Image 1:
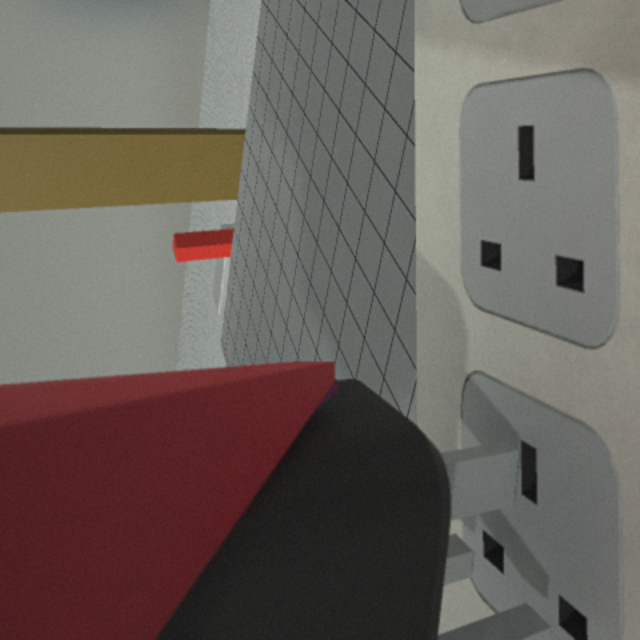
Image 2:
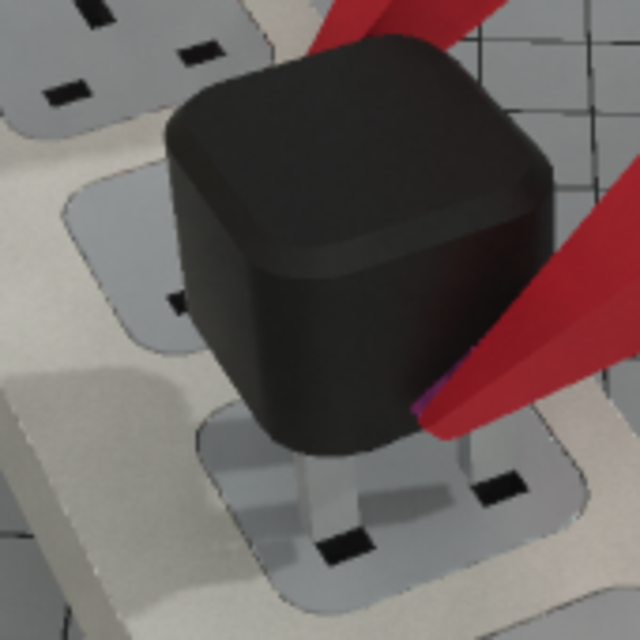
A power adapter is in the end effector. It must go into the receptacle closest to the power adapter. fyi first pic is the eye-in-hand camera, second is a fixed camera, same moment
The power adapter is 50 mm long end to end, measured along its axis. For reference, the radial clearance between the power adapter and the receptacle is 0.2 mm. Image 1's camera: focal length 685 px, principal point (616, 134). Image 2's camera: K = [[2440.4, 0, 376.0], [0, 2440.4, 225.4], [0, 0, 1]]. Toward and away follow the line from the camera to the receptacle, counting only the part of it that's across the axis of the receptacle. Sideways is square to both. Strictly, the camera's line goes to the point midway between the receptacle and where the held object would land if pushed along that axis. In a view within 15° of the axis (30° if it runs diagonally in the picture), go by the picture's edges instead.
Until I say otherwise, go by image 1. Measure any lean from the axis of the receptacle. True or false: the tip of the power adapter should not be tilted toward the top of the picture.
False
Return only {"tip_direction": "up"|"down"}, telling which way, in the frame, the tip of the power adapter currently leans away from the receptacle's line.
{"tip_direction": "down"}
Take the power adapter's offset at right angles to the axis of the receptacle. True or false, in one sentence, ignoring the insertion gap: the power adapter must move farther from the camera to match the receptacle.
False, it must not move farther from the camera.
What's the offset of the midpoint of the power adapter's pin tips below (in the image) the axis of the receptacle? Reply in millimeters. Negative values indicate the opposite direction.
-1.0
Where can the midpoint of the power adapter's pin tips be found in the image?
(506, 522)
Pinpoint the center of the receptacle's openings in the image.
(529, 521)
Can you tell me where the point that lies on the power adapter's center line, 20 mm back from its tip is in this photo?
(377, 557)
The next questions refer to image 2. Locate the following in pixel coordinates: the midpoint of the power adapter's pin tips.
(378, 453)
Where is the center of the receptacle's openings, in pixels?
(390, 465)
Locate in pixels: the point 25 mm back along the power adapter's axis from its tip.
(366, 303)
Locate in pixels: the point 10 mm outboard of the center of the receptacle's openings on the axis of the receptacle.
(390, 413)
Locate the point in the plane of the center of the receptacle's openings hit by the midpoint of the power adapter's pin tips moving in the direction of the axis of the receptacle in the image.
(378, 468)
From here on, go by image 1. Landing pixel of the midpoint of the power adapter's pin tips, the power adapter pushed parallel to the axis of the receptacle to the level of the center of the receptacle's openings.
(523, 515)
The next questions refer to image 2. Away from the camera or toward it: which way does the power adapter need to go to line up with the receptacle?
away
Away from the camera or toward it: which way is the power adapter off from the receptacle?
toward
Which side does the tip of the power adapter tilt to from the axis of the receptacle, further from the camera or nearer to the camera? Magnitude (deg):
6.3° nearer
